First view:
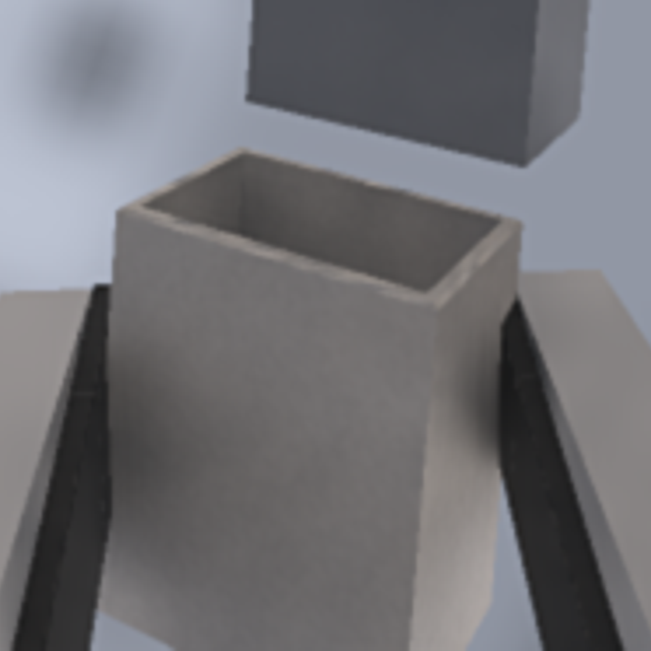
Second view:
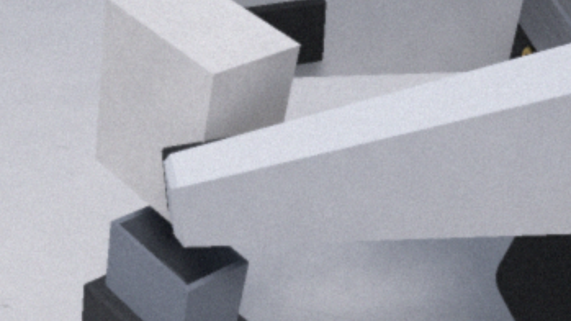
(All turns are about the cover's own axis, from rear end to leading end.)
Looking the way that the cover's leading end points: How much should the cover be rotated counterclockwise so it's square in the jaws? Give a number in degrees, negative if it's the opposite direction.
-29
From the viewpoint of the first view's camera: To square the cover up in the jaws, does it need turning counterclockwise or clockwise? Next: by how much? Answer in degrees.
29 degrees counterclockwise
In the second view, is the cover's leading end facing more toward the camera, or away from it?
away
